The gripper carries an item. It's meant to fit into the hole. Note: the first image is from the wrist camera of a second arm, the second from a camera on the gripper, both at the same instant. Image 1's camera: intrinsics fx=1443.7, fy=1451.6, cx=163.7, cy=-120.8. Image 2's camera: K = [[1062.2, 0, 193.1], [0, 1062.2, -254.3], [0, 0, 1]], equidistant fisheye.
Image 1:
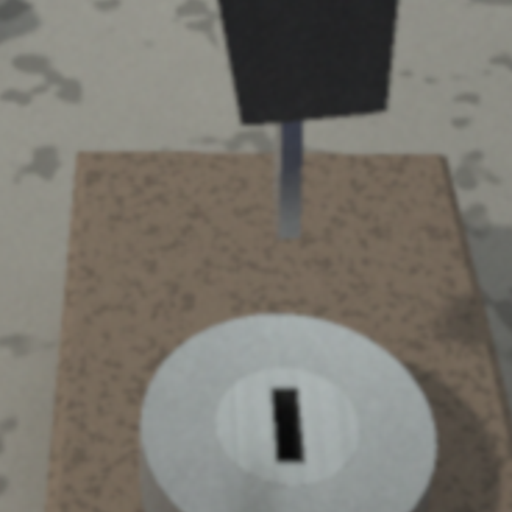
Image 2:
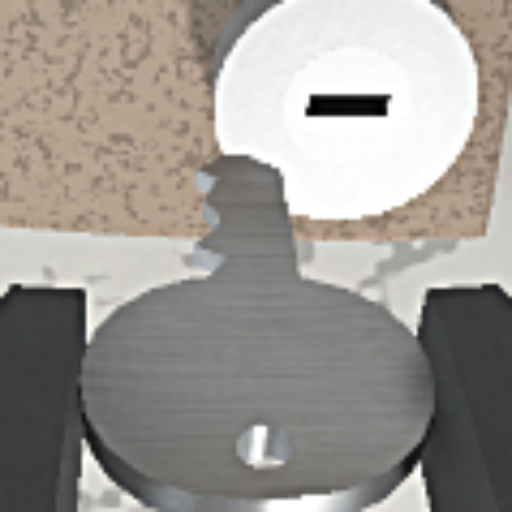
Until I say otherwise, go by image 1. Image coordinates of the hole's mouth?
[287, 424]

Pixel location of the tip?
[285, 229]

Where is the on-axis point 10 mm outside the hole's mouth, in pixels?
[292, 354]

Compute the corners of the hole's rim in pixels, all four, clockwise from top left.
[270, 387], [298, 387], [305, 463], [276, 463]

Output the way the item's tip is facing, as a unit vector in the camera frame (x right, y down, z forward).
[0.02, 0.87, 0.49]

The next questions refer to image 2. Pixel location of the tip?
[234, 163]

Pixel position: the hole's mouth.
[348, 106]

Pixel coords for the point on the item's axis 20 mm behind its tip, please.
[246, 282]

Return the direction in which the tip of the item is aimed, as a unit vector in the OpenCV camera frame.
[-0.02, -0.15, 0.99]

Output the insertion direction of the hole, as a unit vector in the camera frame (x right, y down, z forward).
[-0.01, -0.12, 0.99]

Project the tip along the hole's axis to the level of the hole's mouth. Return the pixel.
[229, 104]

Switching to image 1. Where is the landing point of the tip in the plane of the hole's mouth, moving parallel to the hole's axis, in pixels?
[279, 325]

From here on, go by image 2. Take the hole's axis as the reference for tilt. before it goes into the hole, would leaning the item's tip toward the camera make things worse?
yes

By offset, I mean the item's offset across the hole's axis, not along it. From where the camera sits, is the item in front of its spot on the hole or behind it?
in front

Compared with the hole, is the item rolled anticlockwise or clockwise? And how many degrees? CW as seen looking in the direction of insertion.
anticlockwise, 1°

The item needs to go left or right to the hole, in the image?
Right

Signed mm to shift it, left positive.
-13.1 mm

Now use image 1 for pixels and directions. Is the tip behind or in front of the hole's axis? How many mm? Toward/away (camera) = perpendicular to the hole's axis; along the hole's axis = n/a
behind, 13.5 mm
